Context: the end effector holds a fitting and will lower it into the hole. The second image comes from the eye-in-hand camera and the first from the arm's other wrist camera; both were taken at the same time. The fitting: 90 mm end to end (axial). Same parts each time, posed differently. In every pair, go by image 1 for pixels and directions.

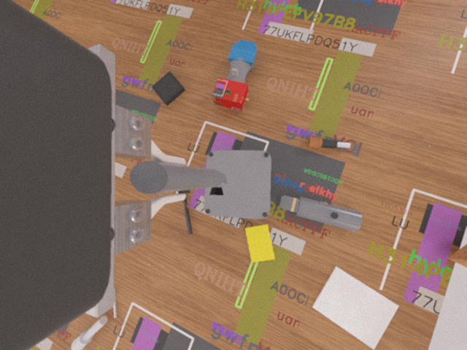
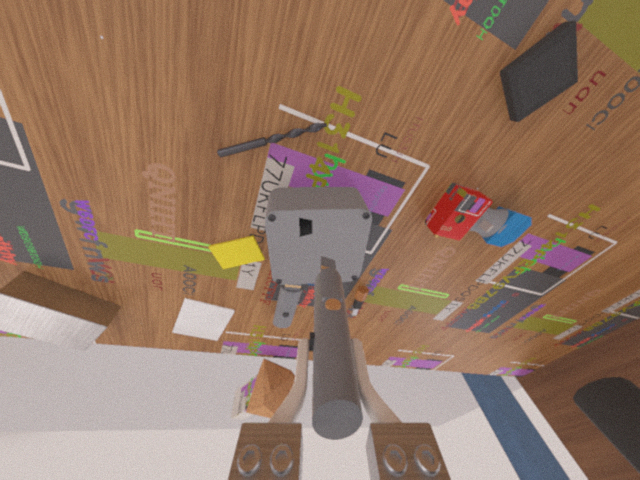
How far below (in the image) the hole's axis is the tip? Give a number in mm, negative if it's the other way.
-12.1
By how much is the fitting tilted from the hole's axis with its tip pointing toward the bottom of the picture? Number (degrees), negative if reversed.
-5
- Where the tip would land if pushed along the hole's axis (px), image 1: [226, 180]
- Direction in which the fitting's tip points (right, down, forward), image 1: [0.33, 0.01, 0.94]

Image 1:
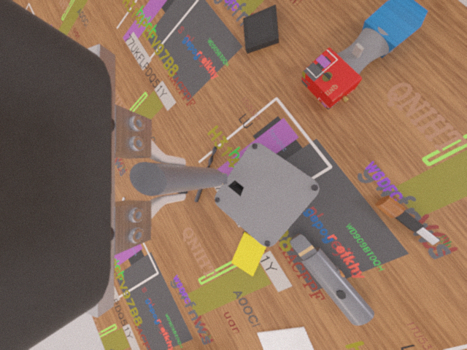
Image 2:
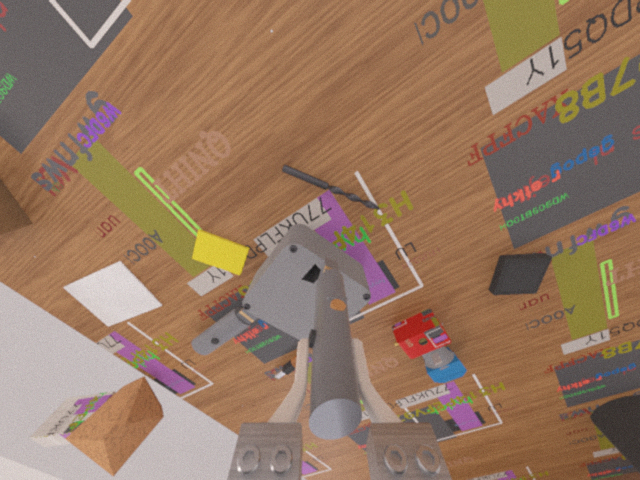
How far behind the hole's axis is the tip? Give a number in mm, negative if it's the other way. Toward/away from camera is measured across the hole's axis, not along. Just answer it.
11.4
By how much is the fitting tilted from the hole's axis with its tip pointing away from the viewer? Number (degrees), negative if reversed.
0
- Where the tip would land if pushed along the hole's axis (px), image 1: [225, 177]
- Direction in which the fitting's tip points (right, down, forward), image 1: [0.35, -0.01, 0.94]

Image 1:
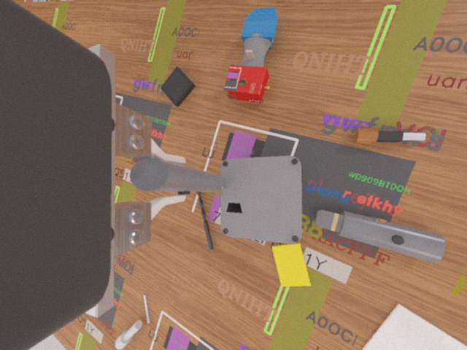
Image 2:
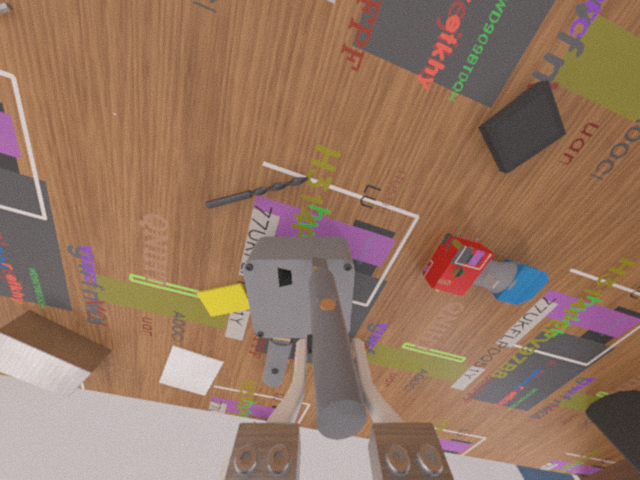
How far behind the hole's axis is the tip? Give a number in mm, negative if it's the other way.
5.8
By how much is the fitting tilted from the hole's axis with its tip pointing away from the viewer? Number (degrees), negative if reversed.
1
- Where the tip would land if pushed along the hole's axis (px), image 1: [222, 183]
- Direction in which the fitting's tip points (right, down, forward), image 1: [0.33, 0.09, 0.94]

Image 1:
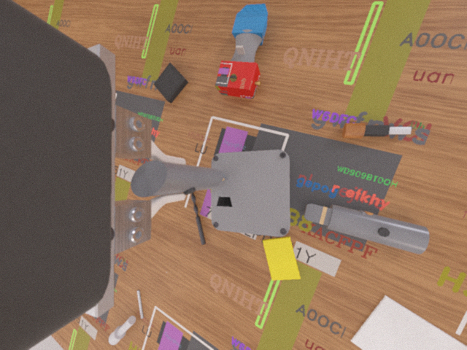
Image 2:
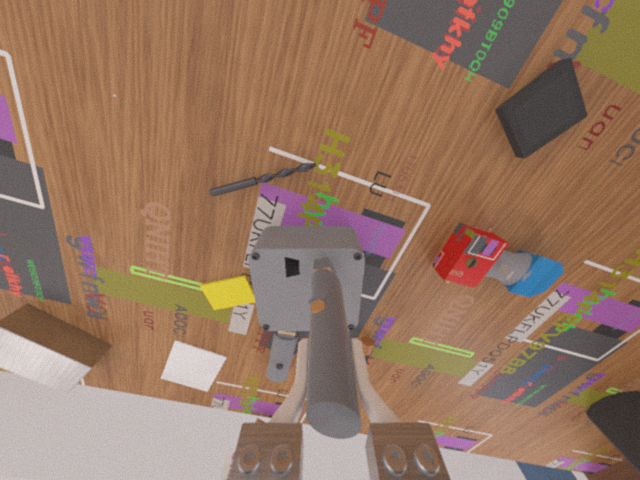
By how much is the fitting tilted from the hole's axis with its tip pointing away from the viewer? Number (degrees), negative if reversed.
0
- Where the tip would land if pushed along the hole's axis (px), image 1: [221, 179]
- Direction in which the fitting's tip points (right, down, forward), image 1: [0.33, 0.01, 0.95]

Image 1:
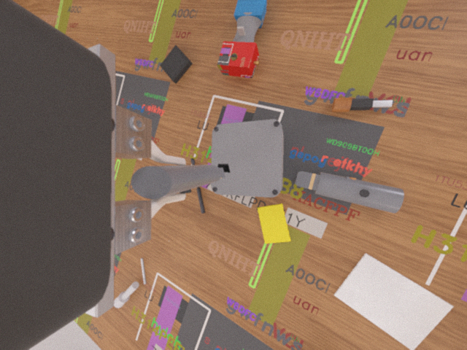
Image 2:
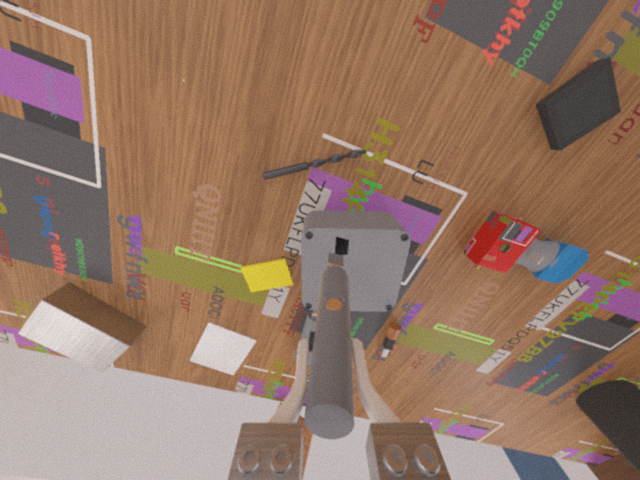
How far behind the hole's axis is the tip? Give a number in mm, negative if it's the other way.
-2.4
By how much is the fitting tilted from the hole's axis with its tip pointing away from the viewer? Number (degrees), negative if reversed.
4
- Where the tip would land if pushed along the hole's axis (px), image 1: [224, 173]
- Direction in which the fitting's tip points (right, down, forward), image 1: [0.28, -0.08, 0.96]
